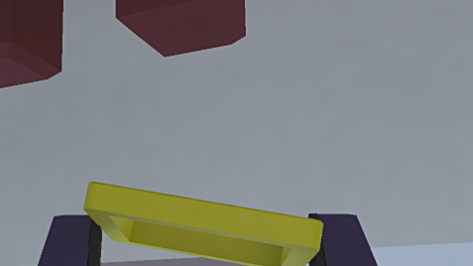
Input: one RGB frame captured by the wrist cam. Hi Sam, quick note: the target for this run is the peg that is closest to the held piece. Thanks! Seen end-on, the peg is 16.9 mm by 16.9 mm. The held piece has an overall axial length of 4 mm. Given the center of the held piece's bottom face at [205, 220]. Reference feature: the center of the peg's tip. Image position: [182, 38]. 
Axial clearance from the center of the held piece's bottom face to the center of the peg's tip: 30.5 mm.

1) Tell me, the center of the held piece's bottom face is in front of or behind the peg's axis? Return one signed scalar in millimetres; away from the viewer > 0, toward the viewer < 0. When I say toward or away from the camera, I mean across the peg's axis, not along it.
6.5

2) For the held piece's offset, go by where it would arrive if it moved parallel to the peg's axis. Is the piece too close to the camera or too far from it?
Too far

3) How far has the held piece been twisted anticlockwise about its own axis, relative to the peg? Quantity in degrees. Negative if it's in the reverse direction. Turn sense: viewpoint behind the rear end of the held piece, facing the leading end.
-21

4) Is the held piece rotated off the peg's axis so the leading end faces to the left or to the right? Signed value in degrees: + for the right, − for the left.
11

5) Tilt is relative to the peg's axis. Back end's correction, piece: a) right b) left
a

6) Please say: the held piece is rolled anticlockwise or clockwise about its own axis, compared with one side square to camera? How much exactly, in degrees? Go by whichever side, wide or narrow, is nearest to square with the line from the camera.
anticlockwise, 3°

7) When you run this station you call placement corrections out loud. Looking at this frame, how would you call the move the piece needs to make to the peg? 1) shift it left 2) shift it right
1

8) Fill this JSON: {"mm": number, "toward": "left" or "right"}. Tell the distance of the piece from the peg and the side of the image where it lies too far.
{"mm": 3.6, "toward": "right"}

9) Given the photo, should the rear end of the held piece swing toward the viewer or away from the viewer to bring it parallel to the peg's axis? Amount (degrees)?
toward, 1°

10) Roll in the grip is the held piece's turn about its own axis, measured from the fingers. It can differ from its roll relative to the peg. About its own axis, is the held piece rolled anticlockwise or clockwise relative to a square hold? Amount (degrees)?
anticlockwise, 4°

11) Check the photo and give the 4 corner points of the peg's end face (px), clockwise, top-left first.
[131, 31], [202, 16], [231, 44], [164, 57]

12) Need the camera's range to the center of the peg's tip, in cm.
14.0 cm

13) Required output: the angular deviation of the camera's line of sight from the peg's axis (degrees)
67°

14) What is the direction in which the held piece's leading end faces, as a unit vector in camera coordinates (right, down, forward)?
[0.19, -0.97, 0.17]

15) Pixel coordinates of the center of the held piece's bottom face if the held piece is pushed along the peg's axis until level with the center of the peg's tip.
[203, 52]
